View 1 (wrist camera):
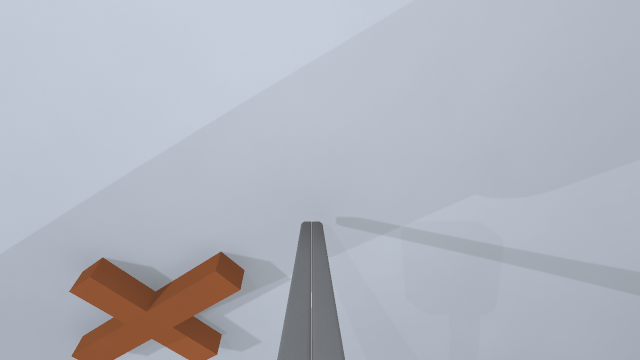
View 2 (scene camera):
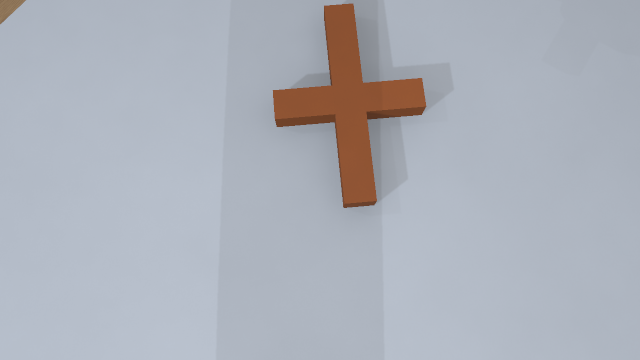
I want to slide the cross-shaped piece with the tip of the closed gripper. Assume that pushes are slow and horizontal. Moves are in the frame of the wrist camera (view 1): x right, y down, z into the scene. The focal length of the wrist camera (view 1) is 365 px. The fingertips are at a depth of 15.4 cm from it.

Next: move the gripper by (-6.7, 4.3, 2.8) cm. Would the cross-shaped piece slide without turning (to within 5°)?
Yes.

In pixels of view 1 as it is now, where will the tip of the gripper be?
(178, 304)

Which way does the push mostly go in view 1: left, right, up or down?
left

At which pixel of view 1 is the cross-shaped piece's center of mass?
(153, 315)

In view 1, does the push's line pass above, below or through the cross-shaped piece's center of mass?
Through it
